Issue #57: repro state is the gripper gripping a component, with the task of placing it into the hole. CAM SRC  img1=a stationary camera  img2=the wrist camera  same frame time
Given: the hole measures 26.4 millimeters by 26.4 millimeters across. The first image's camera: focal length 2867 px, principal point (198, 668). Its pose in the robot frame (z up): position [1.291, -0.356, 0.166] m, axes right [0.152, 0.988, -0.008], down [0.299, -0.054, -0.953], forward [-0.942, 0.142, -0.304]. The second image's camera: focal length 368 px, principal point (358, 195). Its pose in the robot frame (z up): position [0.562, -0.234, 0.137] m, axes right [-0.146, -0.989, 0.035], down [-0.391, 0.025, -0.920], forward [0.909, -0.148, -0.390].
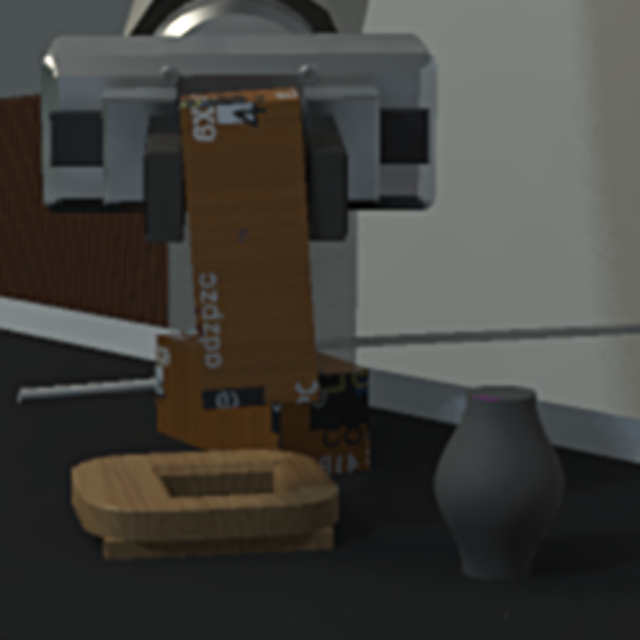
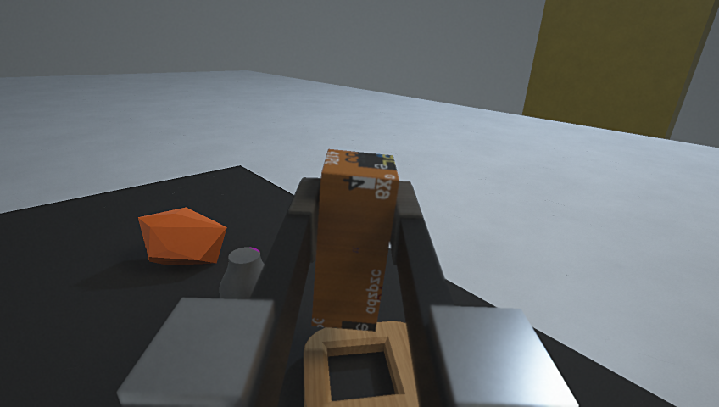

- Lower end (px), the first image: (259, 395)
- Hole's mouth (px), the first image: (226, 478)
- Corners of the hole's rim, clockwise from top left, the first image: (159, 467), (273, 462), (294, 490), (176, 495)
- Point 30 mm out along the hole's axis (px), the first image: (225, 347)
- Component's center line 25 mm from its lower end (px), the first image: (251, 281)
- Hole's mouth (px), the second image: (360, 366)
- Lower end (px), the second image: (344, 307)
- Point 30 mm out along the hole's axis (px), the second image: (363, 308)
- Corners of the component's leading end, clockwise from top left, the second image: (318, 285), (373, 290), (375, 332), (311, 326)
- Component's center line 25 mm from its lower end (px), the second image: (350, 257)
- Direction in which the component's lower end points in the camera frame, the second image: [-0.10, 0.91, 0.41]
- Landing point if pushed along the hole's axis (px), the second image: (343, 346)
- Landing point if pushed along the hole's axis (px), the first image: (260, 490)
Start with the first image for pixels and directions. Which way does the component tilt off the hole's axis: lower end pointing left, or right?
Right
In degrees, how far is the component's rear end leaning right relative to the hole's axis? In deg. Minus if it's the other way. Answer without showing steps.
-4
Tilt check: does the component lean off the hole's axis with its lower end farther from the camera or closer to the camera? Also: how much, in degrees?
1° closer
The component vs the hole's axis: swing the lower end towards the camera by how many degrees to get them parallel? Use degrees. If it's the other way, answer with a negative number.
-1
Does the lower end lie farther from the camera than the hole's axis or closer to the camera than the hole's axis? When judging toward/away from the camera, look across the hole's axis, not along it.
Closer
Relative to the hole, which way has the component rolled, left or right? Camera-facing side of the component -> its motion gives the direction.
Left
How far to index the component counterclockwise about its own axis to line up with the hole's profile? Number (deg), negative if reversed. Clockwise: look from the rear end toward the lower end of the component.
9
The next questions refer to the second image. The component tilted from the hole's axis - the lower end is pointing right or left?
Left
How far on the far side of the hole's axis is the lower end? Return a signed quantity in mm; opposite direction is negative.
10.6
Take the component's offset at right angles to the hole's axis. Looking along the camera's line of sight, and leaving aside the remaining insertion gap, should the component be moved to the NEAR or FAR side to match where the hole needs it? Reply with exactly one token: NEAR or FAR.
NEAR
